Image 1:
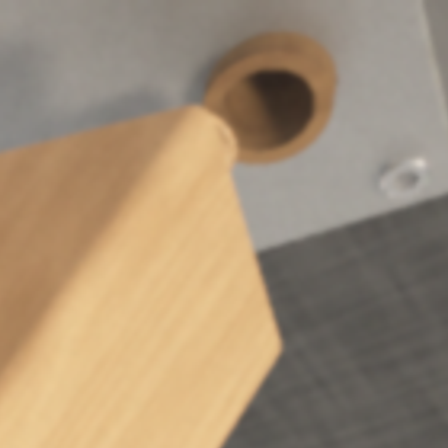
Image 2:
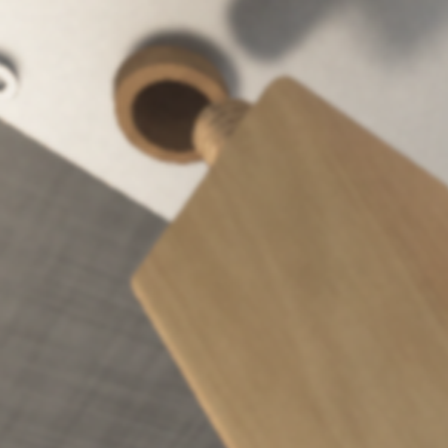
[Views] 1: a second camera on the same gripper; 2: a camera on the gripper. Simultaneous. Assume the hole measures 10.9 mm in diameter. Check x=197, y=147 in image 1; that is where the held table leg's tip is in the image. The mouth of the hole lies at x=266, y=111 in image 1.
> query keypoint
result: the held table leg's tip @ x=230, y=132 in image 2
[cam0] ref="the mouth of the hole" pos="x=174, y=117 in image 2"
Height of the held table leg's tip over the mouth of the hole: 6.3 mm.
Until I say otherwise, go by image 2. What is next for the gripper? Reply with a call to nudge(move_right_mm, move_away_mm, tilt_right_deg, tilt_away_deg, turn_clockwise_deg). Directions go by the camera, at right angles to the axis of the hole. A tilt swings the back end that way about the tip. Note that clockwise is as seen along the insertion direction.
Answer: nudge(-6.6, 2.7, -17, 3, 0)
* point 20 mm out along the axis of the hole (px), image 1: x=247, y=232
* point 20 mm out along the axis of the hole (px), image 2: x=189, y=230
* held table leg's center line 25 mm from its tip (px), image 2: x=314, y=261
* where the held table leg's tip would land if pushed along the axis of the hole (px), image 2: x=224, y=98
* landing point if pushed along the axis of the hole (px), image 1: x=203, y=111
